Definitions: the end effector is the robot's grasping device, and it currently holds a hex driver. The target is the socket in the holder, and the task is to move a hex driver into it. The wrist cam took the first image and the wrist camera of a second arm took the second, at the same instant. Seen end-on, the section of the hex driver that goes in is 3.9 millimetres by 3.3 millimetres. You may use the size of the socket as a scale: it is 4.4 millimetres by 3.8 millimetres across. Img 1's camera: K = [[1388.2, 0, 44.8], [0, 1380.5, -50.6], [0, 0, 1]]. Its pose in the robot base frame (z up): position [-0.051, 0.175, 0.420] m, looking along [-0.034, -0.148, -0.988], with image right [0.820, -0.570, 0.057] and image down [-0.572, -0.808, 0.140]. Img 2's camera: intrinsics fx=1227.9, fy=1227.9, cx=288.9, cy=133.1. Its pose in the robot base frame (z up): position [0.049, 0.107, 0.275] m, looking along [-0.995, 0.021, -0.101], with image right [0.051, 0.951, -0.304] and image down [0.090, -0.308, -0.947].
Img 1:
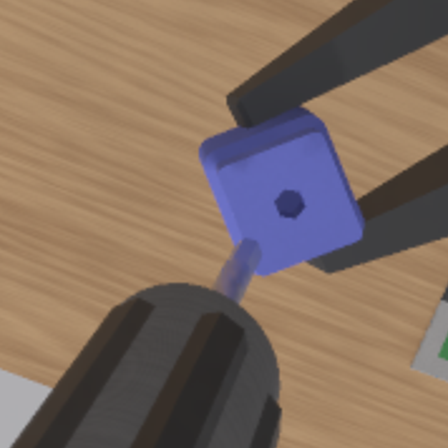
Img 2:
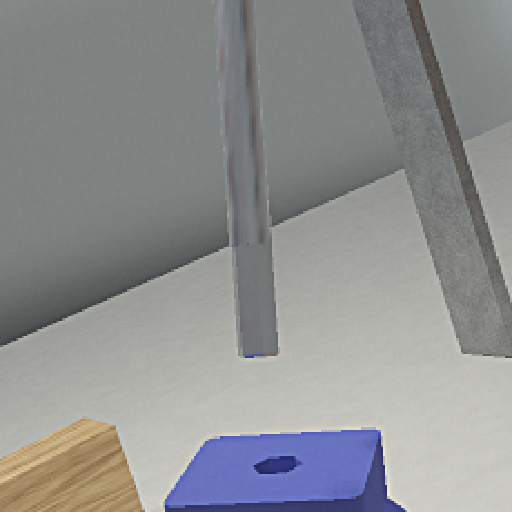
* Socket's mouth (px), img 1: (290, 204)
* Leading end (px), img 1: (248, 250)
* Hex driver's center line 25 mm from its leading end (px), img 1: (215, 314)
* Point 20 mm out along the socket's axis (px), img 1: (309, 231)
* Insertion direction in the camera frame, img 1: [0.05, 0.01, 1.00]
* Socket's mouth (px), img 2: (277, 465)
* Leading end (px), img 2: (258, 357)
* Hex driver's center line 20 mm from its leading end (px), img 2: (243, 137)
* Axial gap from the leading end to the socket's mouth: 7.1 mm
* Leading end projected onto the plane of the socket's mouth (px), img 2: (268, 434)
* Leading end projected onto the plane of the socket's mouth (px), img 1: (243, 239)

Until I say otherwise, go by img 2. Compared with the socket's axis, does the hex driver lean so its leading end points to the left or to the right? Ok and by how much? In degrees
3 deg left

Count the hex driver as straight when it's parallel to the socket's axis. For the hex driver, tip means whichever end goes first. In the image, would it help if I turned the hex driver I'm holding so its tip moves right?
Yes

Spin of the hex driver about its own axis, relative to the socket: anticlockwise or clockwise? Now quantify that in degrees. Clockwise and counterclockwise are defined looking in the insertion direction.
4 deg clockwise

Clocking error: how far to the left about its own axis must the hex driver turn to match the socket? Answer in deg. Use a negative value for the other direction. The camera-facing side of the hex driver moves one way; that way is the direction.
-4

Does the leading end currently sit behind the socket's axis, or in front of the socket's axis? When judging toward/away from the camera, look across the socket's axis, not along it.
Behind

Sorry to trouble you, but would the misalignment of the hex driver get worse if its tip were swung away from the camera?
No
